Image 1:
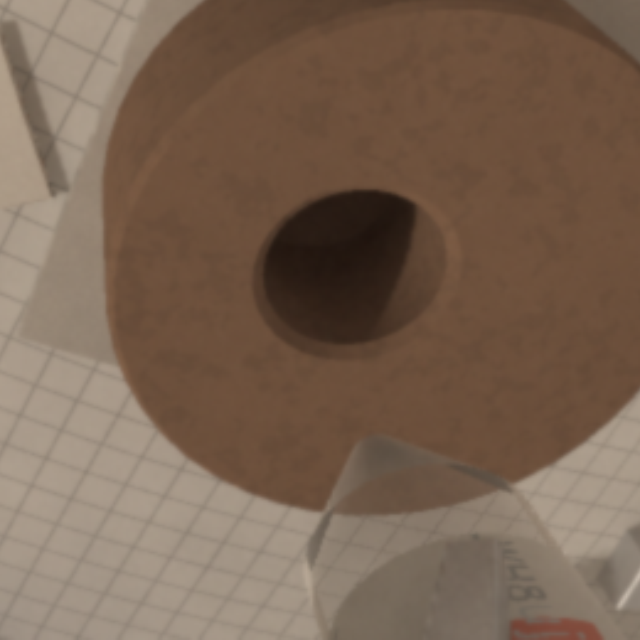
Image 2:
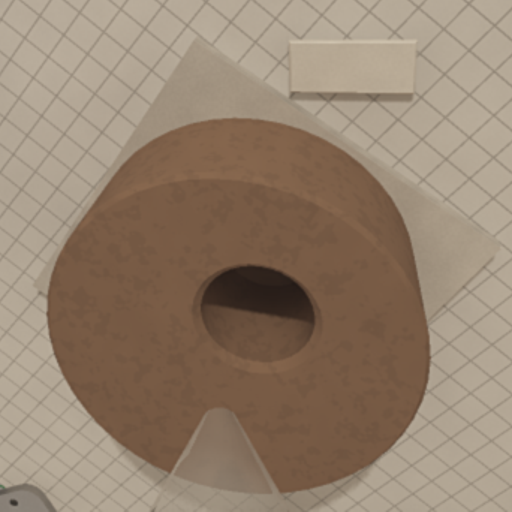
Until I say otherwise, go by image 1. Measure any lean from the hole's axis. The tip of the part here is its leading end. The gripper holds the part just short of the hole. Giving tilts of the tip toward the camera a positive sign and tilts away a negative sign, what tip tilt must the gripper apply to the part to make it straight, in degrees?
+10°
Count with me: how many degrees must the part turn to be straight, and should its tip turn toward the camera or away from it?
10 degrees, toward the camera.
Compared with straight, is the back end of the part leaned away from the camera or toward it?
Toward the camera
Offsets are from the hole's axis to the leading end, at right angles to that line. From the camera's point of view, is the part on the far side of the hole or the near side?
The far side
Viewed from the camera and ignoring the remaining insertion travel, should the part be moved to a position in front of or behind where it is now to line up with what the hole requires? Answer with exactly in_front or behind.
in_front
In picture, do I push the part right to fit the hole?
Yes
